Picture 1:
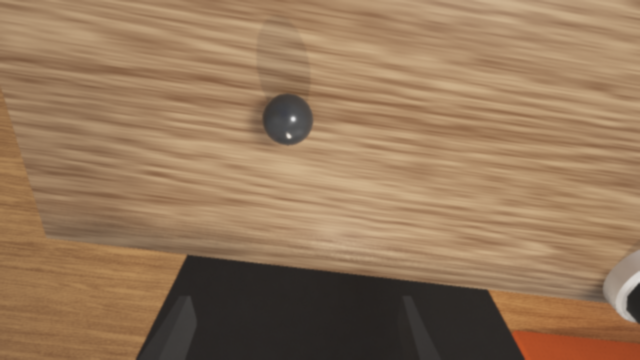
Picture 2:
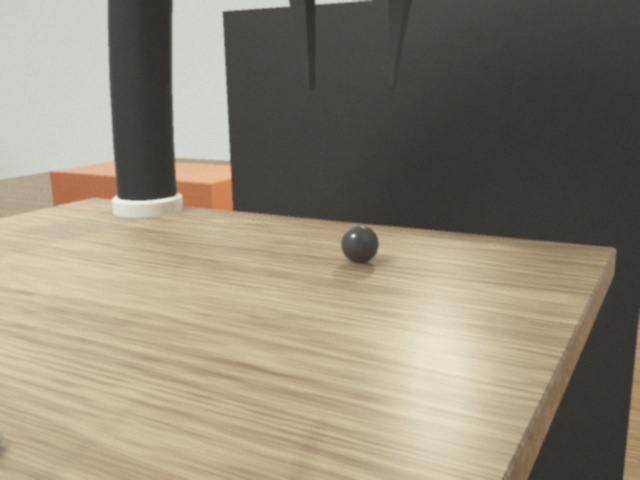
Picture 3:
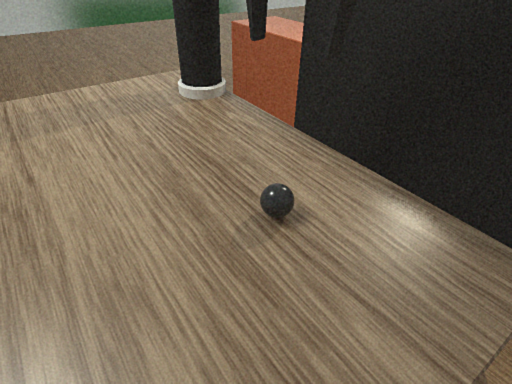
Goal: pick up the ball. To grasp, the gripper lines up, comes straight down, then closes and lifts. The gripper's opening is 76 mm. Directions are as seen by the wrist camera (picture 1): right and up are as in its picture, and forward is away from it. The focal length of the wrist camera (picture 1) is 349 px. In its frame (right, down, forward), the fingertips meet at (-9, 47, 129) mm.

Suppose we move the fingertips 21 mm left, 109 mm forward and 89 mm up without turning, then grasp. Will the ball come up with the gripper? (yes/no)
yes
